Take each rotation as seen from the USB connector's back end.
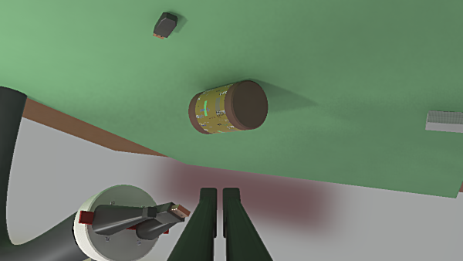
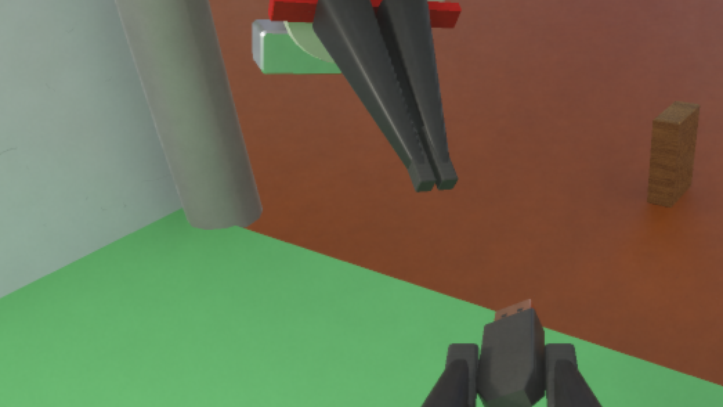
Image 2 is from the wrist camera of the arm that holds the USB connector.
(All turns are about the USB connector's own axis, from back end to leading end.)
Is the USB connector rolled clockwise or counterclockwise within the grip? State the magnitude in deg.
23.1° counterclockwise
